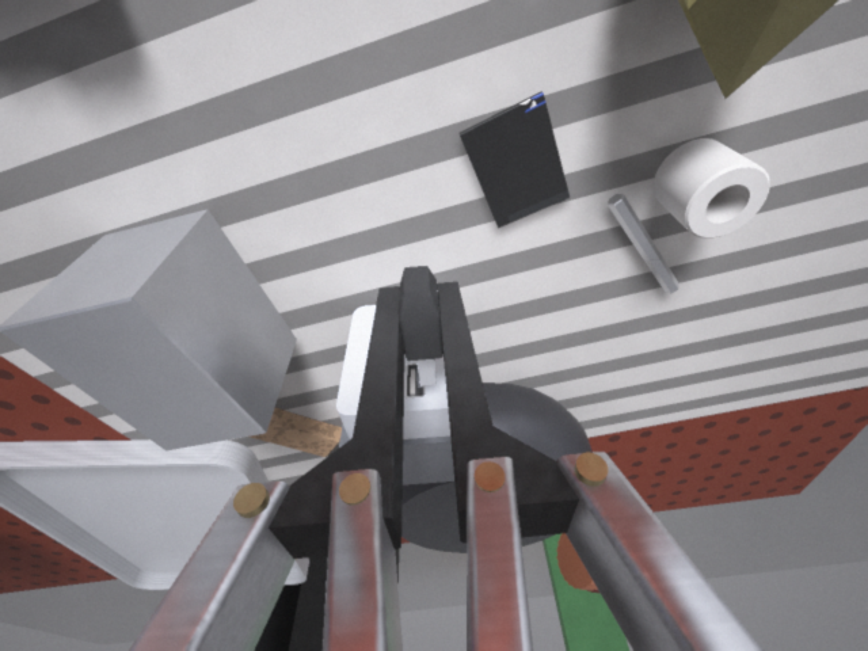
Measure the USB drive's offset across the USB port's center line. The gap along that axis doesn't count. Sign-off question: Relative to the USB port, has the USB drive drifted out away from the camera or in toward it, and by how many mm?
In toward the camera, 2.9 mm
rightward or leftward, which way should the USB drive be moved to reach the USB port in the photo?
leftward
